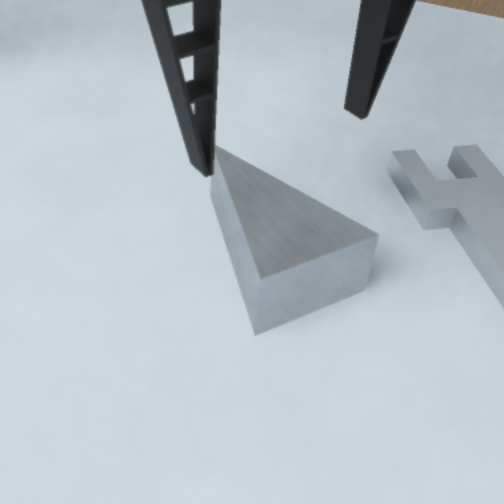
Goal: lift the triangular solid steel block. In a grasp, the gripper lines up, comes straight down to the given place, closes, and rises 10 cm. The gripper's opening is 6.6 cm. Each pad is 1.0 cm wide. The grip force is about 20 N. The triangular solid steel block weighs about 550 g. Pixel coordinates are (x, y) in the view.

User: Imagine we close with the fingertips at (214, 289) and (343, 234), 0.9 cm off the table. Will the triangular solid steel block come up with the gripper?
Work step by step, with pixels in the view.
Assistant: Way in: clear.
The fingers overlap it by 2.2 cm from their tips.
Width at the pads: 4.1 cm
Once gripped, the pads press on it about 15° from head-on.
Weight: about 550 g
Center of mass: (276, 241), 0.5 cm horizontally from the middle of where it's gripped
The pads can hold that.
Answer: Yes.
